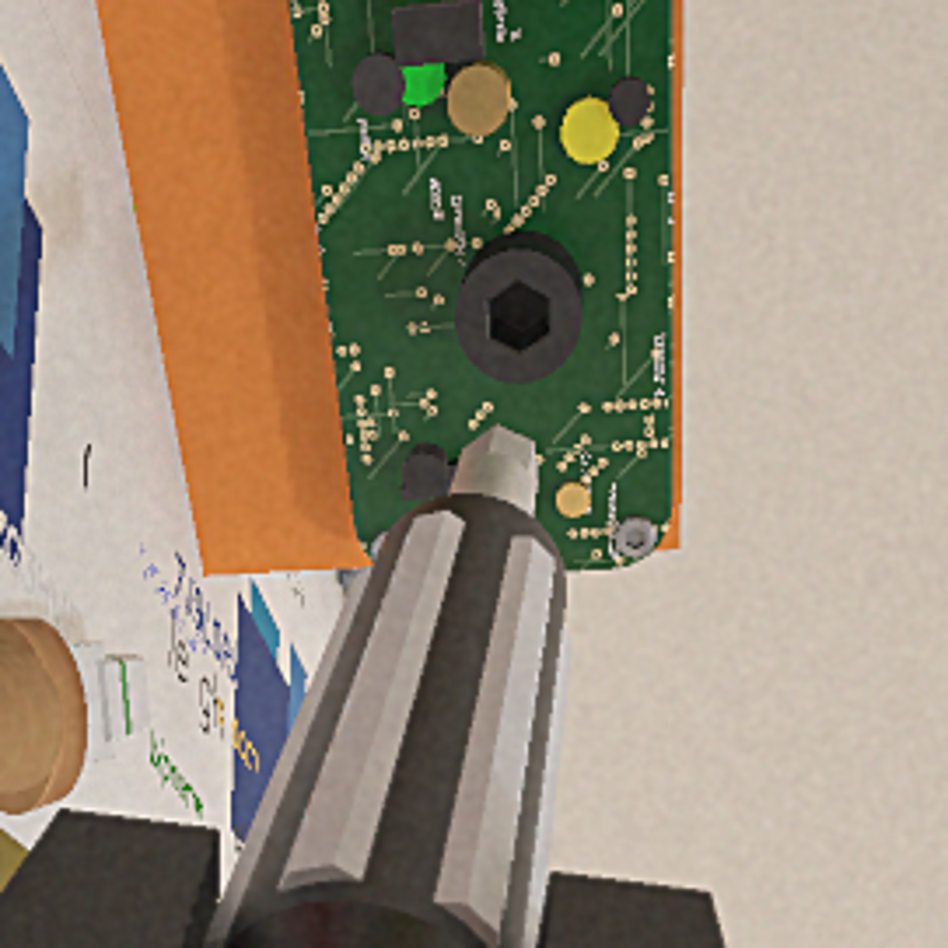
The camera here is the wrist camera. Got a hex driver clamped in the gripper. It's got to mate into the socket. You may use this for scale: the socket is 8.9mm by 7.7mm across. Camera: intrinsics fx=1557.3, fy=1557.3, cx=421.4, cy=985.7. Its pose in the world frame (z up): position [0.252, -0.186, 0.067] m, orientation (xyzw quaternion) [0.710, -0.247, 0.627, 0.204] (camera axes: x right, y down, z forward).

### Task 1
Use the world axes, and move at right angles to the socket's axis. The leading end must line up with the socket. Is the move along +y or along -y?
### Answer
+y
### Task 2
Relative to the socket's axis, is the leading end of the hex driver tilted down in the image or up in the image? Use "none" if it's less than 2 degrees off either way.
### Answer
none
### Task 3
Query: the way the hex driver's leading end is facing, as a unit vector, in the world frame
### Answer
[1.00, -0.02, 0.03]
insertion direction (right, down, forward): [0.09, -0.61, 0.79]
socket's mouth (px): (518, 318)
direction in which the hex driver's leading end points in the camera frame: [0.12, -0.59, 0.80]
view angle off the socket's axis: 14 degrees
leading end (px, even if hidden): (501, 464)
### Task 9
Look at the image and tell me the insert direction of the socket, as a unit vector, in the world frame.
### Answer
[1.00, 0.00, 0.00]
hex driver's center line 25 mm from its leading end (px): (478, 551)
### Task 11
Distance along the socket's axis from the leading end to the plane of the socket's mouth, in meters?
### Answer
Hard to tell when looking along the axis: probably 0.036 to 0.059 m. A side view would help.
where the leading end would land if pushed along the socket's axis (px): (521, 329)
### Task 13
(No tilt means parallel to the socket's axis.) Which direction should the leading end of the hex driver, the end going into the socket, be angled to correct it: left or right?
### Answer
left
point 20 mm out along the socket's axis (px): (511, 362)
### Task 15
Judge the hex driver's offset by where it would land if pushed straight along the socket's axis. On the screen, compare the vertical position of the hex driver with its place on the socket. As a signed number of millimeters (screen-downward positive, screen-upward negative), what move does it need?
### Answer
-1 mm
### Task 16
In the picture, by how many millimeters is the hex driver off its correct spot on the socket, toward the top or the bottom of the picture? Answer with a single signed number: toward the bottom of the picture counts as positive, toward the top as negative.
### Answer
+1 mm
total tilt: 2 degrees
